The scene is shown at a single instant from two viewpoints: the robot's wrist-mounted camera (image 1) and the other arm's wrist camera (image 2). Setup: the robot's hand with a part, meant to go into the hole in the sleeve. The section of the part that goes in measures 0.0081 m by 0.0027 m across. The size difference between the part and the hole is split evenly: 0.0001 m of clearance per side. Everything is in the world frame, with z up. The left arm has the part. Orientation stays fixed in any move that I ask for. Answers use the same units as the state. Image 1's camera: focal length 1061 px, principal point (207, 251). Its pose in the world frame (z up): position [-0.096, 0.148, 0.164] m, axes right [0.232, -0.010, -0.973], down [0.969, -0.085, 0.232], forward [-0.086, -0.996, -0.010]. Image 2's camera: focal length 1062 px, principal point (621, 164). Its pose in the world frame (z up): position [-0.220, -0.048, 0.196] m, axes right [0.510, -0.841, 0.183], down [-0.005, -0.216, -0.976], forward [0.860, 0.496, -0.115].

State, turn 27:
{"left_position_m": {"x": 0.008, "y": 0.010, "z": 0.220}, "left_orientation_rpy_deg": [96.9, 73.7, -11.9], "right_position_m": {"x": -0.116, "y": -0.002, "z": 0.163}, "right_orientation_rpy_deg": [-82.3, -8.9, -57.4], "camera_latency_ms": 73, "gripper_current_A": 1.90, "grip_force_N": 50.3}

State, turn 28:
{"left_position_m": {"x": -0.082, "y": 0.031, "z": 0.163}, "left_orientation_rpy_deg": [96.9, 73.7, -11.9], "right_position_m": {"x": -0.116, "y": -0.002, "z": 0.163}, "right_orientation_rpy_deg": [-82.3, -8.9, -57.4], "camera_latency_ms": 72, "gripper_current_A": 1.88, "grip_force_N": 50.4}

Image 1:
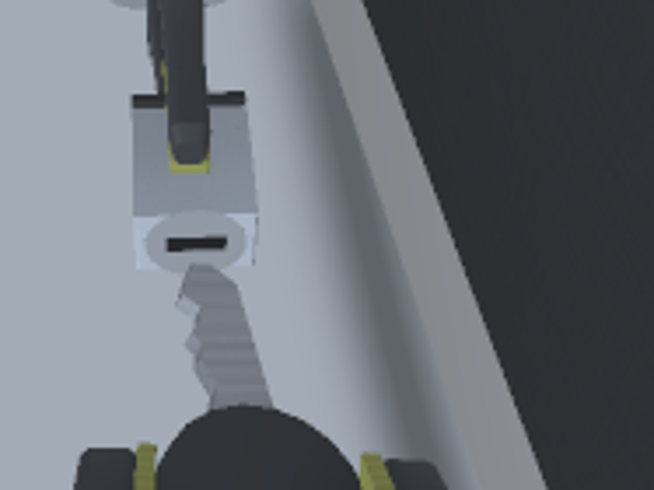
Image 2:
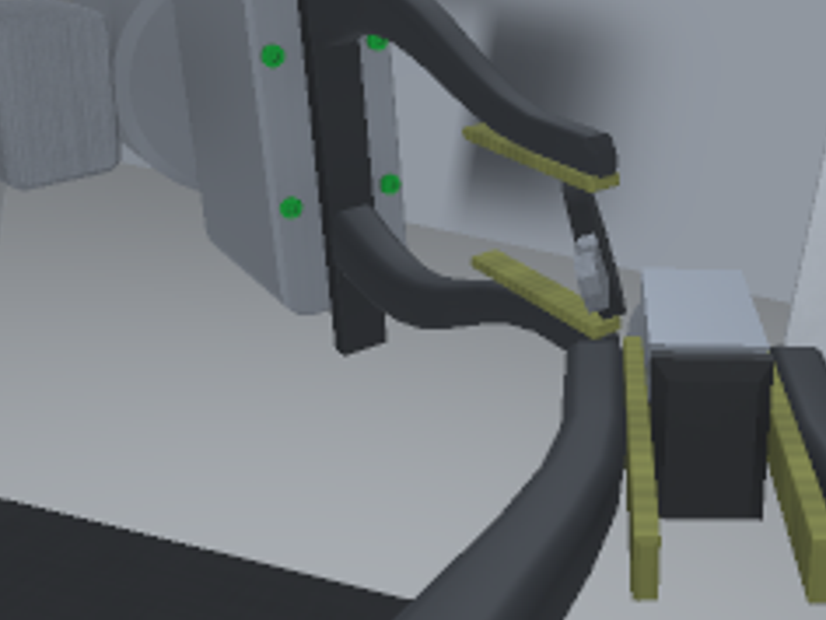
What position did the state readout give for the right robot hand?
{"x": -0.116, "y": -0.002, "z": 0.163}
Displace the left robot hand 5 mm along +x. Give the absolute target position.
{"x": -0.077, "y": 0.031, "z": 0.163}
